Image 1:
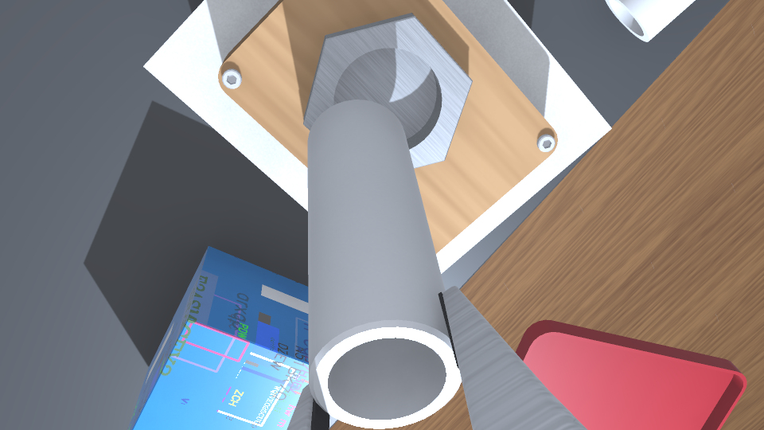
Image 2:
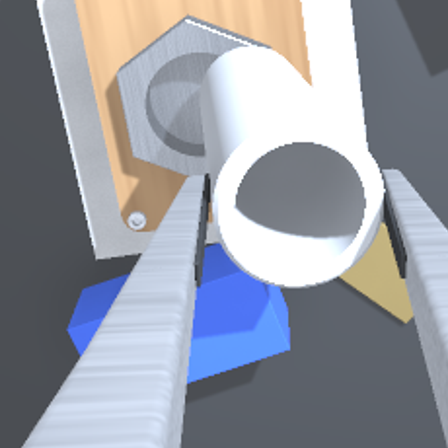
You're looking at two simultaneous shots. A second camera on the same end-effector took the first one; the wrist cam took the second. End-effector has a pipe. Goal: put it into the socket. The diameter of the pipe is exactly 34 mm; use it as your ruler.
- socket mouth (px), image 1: (388, 103)
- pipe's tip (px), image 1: (357, 144)
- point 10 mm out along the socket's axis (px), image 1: (391, 111)
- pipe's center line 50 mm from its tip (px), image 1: (367, 229)
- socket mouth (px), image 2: (201, 105)
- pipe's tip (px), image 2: (250, 96)
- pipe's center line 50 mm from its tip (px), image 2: (267, 134)
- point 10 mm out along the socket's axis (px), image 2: (198, 116)
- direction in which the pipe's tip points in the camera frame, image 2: [-0.14, -0.13, 0.98]
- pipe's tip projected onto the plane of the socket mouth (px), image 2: (251, 92)
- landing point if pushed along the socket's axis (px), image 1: (356, 141)
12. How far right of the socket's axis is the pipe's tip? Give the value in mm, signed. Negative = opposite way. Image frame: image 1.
-14.3
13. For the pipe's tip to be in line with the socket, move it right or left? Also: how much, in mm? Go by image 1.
right, 14.3 mm
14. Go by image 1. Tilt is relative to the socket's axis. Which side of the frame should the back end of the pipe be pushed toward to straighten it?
Right
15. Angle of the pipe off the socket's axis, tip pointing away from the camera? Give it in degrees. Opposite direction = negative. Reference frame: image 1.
-9
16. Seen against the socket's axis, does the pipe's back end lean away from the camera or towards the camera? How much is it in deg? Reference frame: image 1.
away, 9 degrees
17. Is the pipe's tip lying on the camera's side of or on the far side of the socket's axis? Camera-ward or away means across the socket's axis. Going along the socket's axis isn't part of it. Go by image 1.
far side
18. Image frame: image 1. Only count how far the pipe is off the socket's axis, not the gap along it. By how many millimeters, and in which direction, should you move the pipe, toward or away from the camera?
9.9 mm toward the camera
